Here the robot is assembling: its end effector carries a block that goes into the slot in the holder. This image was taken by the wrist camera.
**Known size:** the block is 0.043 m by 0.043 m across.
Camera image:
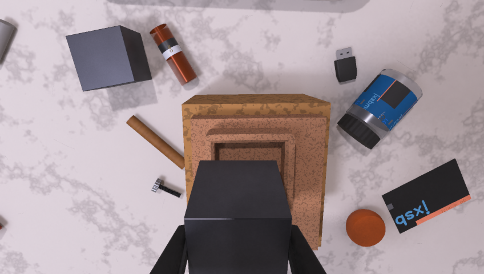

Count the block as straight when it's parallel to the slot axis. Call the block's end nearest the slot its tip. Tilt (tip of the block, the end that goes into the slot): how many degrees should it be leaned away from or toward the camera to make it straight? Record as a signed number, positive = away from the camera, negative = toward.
9°
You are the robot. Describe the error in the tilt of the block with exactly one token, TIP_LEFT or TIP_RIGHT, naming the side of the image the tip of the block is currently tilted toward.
TIP_RIGHT
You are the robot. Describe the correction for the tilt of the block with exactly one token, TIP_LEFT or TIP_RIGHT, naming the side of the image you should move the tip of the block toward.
TIP_LEFT
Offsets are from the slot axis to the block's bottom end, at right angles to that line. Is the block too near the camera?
No
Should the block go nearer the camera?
Yes
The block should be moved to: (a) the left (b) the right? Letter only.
b
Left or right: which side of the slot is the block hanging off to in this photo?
left
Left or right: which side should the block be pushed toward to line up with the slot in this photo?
right
